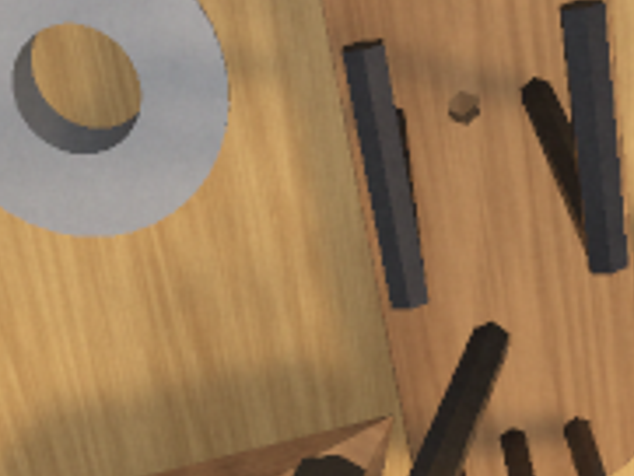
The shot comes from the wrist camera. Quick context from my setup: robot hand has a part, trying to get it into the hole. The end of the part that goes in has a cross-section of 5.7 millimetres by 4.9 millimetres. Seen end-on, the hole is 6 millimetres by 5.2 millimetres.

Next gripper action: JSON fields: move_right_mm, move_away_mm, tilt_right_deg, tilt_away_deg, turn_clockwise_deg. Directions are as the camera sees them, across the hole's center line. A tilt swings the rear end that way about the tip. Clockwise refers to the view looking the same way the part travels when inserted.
{"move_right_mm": 4.0, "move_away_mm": -11.3, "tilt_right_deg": 15, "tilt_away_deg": 1, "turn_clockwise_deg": -14}
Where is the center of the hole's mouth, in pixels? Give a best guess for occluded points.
[463, 108]
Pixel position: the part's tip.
[491, 339]
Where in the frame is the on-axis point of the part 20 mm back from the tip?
[461, 410]
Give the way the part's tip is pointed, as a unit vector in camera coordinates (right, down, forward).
[0.23, -0.57, 0.79]
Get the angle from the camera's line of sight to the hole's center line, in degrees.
15
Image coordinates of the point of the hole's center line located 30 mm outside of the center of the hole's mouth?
[477, 158]
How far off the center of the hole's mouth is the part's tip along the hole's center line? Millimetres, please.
Can't tell exactly when looking along the axis: probably 55 to 81 mm. A side view would help.
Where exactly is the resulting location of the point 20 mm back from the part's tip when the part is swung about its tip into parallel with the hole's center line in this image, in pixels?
[505, 405]
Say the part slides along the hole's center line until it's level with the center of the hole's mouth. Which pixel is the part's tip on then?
[456, 177]
